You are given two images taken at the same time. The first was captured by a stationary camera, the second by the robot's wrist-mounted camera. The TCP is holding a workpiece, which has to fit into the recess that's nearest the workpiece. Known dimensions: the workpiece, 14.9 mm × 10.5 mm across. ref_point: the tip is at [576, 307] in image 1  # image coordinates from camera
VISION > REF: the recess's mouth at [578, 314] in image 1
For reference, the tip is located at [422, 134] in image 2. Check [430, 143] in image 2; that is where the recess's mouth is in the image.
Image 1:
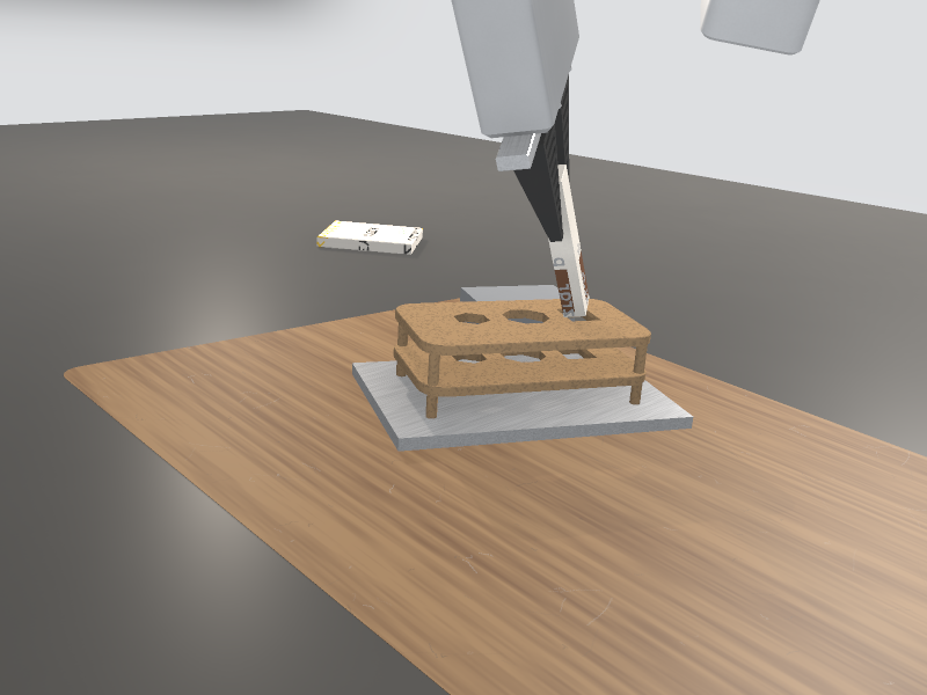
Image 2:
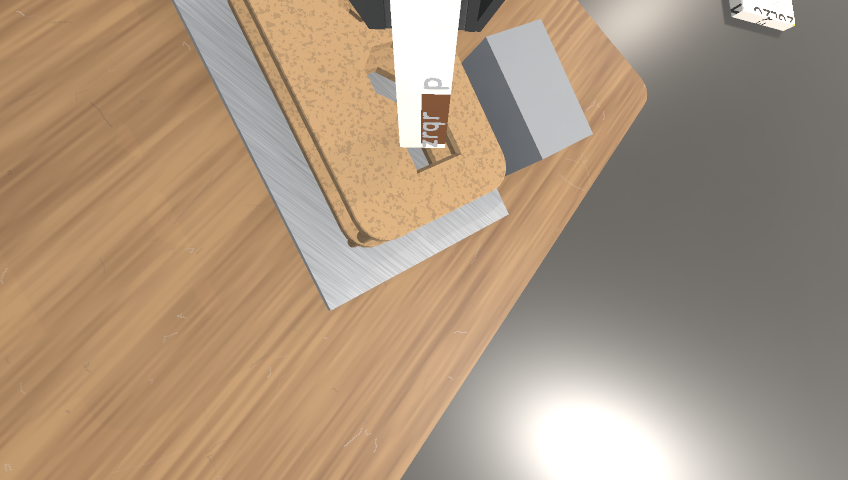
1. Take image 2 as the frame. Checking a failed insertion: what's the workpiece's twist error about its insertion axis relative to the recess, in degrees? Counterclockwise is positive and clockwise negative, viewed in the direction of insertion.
-32°
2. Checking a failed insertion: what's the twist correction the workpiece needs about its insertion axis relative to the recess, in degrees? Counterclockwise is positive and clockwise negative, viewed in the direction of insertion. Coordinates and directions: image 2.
32°
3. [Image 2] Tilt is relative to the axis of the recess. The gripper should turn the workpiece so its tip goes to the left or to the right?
So the tip goes to the left.
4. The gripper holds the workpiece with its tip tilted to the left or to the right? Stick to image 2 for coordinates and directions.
The tip is tilted to the right.
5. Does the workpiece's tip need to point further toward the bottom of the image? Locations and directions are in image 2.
No
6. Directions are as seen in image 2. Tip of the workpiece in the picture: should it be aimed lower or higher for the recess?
higher
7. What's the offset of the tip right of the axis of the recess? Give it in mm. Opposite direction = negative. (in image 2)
-5
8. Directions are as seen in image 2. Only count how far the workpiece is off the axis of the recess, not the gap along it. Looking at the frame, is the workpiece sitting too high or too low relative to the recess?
Too high
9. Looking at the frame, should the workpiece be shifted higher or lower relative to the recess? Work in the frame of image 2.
Lower
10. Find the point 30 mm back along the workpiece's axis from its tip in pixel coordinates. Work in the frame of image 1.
[567, 255]
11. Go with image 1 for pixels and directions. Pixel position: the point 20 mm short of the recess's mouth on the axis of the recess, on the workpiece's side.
[582, 274]
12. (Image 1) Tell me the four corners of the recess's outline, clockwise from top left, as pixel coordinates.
[559, 309], [583, 308], [597, 319], [573, 320]
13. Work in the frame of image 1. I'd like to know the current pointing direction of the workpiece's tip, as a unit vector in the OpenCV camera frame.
[0.21, 0.77, 0.60]
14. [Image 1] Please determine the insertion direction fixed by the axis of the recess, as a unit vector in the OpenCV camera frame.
[-0.06, 0.94, 0.33]
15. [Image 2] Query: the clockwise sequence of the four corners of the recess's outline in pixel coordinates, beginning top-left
[402, 135], [442, 119], [457, 152], [418, 169]
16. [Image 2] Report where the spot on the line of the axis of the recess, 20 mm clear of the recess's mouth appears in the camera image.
[456, 123]
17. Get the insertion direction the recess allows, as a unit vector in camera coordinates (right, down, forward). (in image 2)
[-0.38, 0.12, 0.92]
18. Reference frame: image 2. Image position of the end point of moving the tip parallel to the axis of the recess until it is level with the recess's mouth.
[417, 139]
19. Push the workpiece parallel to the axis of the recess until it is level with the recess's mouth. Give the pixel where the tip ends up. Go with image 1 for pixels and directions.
[575, 317]
